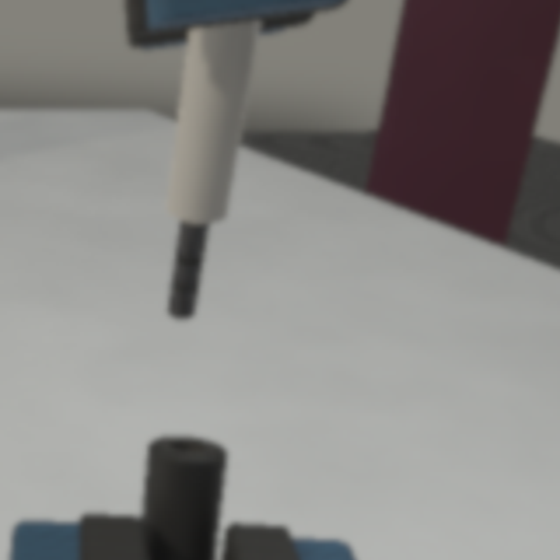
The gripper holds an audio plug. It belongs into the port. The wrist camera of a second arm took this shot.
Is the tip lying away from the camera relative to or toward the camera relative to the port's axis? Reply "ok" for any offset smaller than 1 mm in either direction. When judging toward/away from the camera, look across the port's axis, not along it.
Away
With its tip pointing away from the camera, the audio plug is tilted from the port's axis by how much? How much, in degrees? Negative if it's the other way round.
20
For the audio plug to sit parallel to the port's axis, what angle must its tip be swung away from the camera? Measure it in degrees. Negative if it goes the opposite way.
-20
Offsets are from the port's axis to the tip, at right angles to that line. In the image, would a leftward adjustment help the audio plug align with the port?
No
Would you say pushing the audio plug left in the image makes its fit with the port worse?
Yes
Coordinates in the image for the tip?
[180, 315]
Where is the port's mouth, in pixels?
[187, 446]
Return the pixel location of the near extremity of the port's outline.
[187, 451]
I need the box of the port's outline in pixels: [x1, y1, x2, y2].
[168, 440, 207, 452]
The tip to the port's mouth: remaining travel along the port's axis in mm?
11 mm
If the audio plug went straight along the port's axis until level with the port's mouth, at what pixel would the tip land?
[172, 402]
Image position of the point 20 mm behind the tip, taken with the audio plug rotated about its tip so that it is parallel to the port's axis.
[196, 146]
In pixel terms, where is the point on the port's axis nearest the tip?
[198, 346]
